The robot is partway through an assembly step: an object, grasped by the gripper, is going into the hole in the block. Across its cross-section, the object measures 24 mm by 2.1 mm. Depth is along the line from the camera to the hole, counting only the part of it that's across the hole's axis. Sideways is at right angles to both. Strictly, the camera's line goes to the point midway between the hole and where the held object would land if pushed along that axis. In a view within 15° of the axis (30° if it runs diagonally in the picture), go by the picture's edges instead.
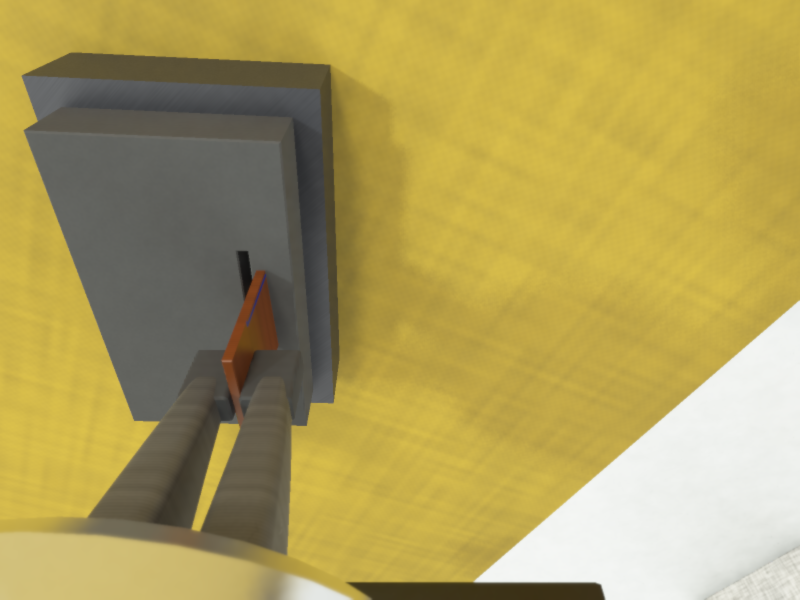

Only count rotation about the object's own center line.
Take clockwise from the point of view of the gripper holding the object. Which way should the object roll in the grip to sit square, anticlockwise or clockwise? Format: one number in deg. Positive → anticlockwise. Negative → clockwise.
0
